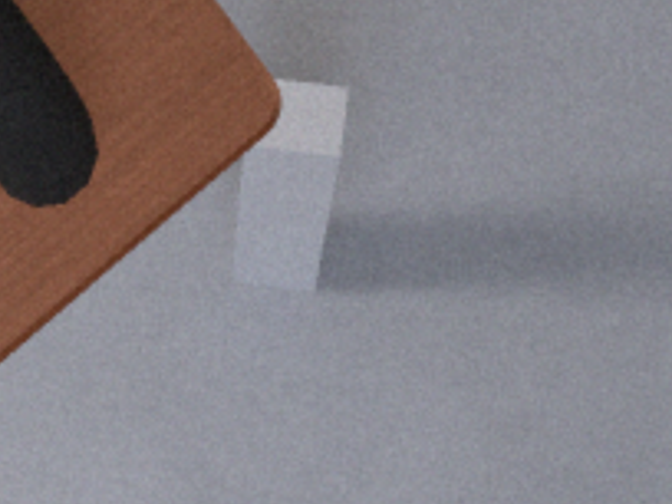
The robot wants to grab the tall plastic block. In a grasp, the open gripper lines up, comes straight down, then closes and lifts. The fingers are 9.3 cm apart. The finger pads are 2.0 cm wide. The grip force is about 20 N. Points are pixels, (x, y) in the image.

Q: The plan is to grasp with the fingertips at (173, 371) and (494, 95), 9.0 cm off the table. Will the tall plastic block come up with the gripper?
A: No
